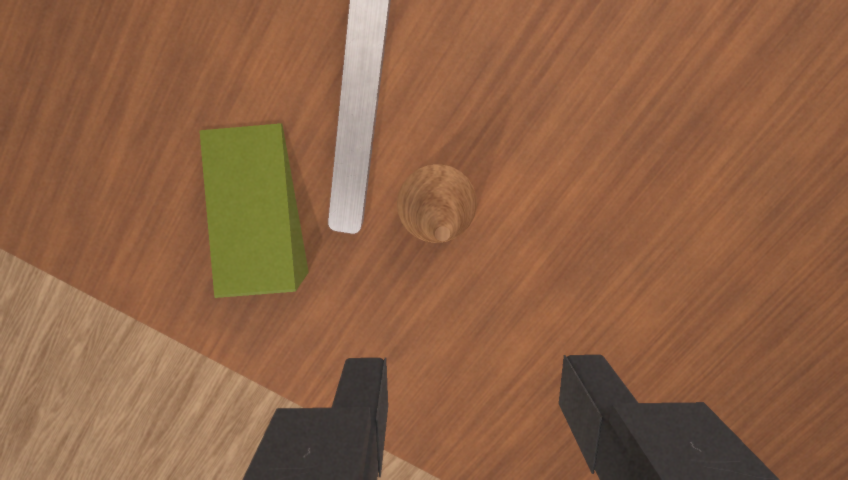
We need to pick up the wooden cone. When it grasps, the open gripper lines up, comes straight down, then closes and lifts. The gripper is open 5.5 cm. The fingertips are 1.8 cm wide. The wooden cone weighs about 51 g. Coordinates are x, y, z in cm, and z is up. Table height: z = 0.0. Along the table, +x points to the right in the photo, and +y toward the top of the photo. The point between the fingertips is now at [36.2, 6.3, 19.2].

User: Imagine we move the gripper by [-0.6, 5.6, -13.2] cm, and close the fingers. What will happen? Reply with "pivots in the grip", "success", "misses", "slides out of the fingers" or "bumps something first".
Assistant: misses

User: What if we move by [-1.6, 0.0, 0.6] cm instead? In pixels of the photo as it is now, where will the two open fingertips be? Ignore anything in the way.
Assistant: [331, 394] and [513, 391]

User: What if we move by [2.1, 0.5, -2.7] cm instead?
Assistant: [448, 325] and [594, 323]
